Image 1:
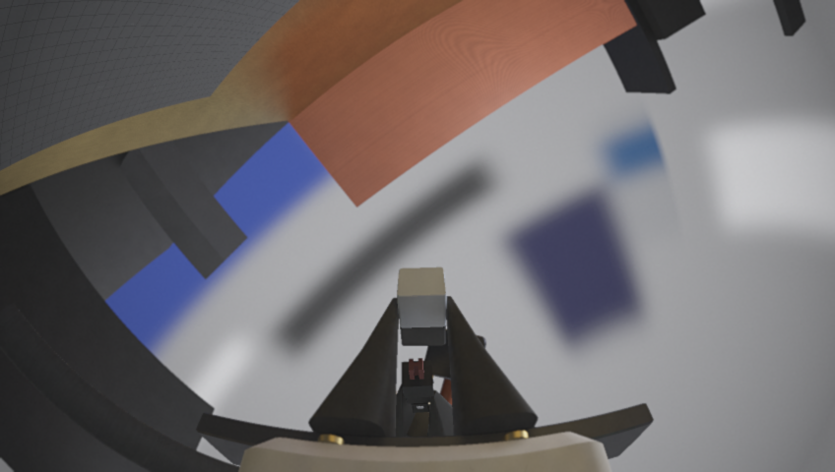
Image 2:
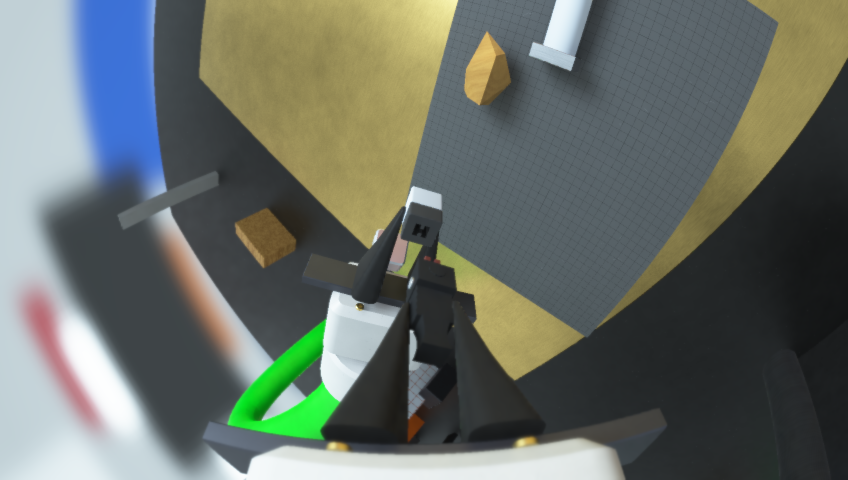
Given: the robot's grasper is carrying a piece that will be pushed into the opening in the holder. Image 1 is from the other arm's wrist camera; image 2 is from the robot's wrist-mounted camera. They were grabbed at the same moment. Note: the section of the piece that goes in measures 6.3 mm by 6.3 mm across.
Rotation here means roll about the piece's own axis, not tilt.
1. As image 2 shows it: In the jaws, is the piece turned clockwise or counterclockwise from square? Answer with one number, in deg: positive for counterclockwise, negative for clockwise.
-23
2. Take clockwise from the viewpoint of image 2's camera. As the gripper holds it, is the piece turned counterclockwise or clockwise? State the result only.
clockwise
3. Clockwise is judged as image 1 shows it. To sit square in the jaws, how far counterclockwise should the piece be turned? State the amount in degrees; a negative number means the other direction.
-23
